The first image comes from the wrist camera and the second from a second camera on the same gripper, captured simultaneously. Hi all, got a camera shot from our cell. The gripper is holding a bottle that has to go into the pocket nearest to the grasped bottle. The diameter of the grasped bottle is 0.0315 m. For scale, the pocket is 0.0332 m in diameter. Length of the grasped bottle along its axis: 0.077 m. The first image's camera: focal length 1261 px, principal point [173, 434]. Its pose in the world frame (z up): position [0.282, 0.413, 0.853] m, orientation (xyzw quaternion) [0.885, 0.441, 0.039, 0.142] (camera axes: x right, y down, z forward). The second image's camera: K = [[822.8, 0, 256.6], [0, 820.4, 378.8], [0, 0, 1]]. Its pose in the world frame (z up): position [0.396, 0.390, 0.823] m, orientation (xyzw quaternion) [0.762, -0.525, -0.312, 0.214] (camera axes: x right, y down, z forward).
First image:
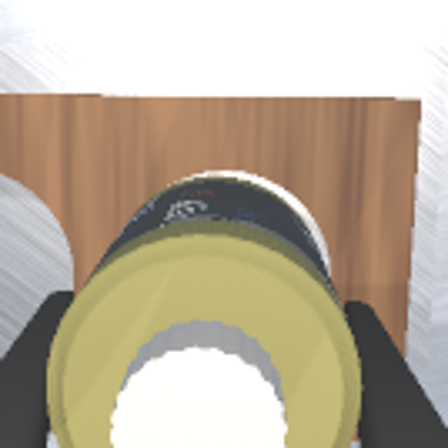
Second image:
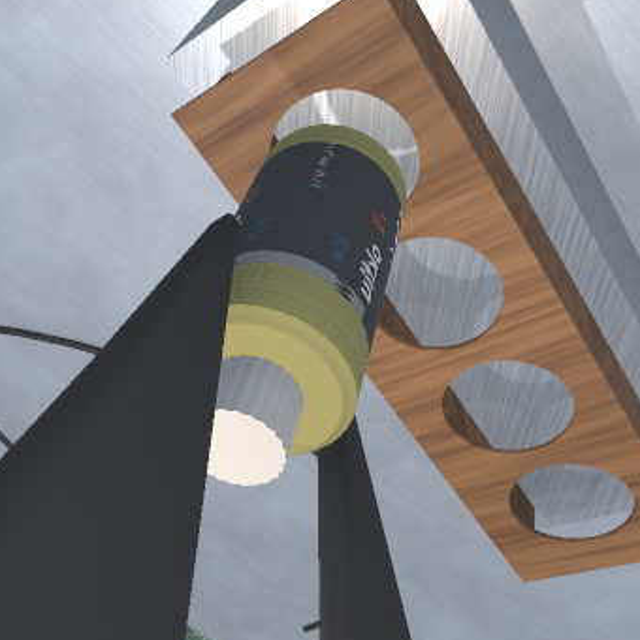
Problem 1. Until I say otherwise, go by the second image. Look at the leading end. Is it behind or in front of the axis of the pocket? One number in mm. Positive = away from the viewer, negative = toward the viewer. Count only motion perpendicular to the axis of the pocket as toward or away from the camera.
1.5

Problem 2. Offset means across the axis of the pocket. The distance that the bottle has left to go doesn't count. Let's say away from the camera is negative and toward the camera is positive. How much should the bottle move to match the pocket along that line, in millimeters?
+1.5 mm

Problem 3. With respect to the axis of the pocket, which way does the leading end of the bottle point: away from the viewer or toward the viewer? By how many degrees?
0 degrees
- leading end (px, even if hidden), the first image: [215, 282]
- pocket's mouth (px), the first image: [223, 279]
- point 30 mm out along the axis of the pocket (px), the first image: [219, 318]
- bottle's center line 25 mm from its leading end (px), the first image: [211, 316]
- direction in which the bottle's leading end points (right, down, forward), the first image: [0.05, -0.29, 0.96]
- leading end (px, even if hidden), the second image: [332, 190]
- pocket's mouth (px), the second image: [343, 163]
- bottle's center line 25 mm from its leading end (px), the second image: [308, 254]
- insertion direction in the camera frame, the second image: [0.25, -0.65, 0.71]
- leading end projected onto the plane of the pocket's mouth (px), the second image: [340, 169]
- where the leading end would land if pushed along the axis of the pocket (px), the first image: [217, 272]

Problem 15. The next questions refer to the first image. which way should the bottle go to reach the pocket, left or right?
right

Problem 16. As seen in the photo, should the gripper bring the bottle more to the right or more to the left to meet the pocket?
It should bring it more to the right.
